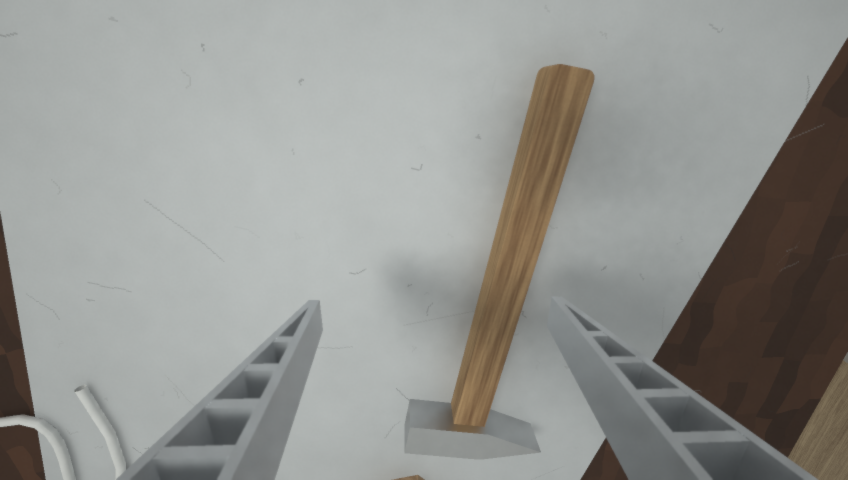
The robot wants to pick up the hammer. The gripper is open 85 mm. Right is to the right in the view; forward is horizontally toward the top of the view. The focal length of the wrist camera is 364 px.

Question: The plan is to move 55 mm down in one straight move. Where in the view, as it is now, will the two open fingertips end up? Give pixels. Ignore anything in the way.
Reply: [345, 254] and [511, 252]

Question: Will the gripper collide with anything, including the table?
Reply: Yes.

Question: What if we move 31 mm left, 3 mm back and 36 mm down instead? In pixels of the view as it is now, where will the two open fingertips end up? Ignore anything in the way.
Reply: [269, 278] and [454, 276]

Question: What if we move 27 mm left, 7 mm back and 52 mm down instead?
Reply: [290, 269] and [459, 267]

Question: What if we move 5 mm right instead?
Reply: [333, 314] and [561, 311]
